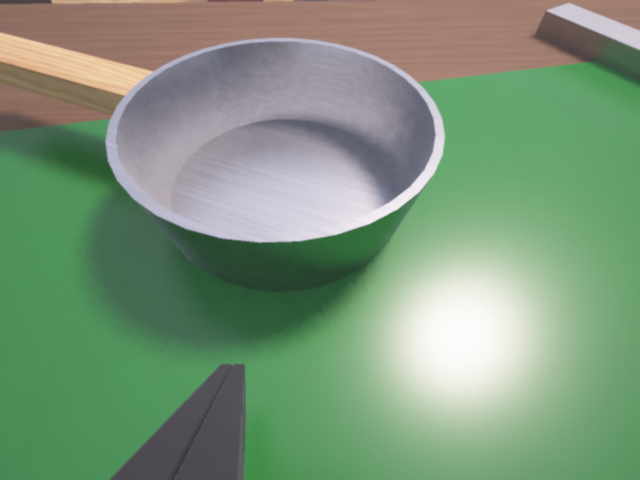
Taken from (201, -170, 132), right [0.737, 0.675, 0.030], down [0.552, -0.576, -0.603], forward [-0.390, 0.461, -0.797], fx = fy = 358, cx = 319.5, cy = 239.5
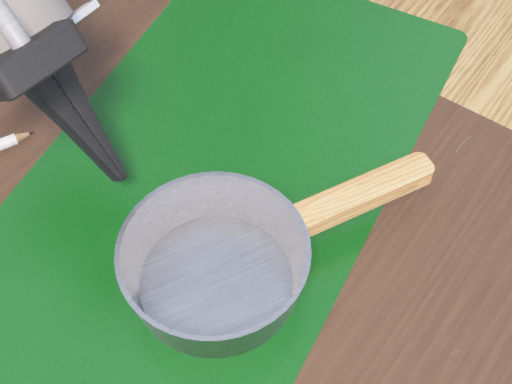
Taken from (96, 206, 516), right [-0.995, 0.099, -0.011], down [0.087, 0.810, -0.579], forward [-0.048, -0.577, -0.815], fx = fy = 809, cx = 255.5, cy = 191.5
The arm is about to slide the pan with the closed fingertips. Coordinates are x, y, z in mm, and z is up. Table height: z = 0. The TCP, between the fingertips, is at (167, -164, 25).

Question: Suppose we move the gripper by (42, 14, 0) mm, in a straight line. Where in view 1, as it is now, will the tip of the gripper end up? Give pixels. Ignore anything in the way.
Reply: (384, 465)

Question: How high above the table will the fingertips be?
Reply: 25 mm

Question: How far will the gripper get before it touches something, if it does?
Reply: All the way

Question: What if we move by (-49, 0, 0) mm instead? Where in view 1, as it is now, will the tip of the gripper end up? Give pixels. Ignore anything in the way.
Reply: (140, 286)

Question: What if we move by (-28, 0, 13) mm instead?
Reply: (161, 306)
